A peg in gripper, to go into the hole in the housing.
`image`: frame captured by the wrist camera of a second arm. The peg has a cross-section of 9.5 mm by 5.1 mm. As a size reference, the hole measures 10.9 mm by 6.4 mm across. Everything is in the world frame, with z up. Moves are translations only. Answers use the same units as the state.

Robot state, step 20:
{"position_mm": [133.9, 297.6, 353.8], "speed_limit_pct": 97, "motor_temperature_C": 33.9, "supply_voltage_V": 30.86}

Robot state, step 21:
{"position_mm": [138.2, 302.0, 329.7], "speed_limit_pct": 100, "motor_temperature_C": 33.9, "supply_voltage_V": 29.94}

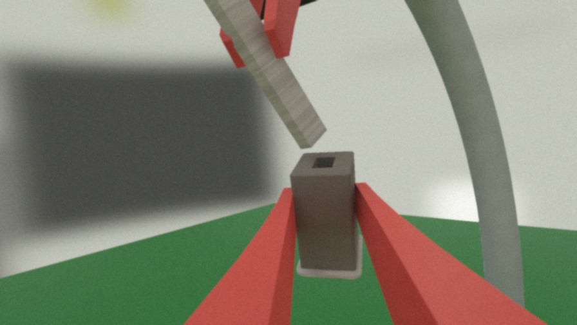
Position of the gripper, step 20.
[133.9, 297.6, 353.8]

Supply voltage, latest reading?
29.94 V
